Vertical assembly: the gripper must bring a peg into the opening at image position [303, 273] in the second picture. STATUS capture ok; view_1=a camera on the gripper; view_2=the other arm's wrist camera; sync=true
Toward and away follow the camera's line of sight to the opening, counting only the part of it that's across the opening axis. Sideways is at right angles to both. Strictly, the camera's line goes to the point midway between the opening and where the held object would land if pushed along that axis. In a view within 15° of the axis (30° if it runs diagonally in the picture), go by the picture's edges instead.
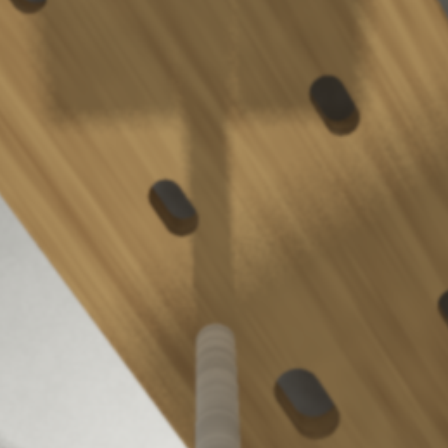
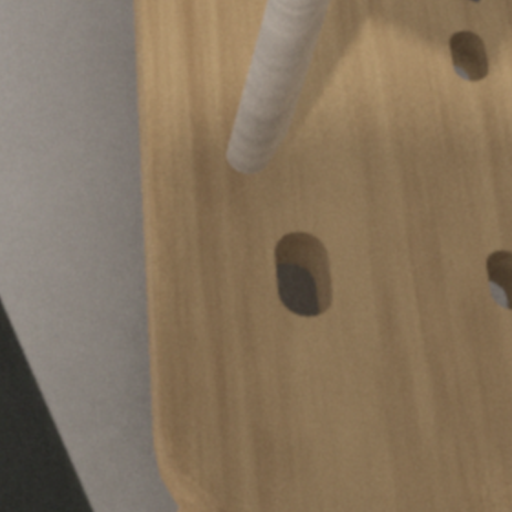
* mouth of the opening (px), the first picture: (307, 404)
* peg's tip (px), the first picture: (216, 359)
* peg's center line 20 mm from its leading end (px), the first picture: (218, 445)
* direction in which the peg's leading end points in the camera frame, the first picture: [-0.04, -0.53, 0.85]
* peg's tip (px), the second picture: (258, 140)
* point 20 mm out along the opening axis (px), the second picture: (341, 170)
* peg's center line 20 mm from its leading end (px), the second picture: (289, 33)
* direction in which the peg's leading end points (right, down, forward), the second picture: [0.02, 0.52, 0.85]
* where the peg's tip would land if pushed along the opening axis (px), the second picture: (249, 168)
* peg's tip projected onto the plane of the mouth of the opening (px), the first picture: (216, 341)
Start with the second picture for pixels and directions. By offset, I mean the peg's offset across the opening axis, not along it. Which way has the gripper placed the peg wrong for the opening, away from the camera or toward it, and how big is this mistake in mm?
Away from the camera, 10.3 mm.
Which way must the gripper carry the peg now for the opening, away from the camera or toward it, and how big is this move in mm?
Toward the camera, 10.3 mm.
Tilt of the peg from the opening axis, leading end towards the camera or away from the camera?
away
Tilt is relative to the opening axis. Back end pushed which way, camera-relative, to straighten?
Away from the camera.
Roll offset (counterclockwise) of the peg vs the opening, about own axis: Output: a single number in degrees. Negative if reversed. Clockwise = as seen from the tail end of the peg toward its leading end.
-31
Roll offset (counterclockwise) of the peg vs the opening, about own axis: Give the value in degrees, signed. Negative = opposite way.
-31
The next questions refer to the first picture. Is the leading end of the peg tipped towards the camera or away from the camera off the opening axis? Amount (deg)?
towards, 3 degrees
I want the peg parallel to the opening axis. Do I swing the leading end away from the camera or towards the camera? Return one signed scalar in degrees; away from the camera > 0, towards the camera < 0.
+3
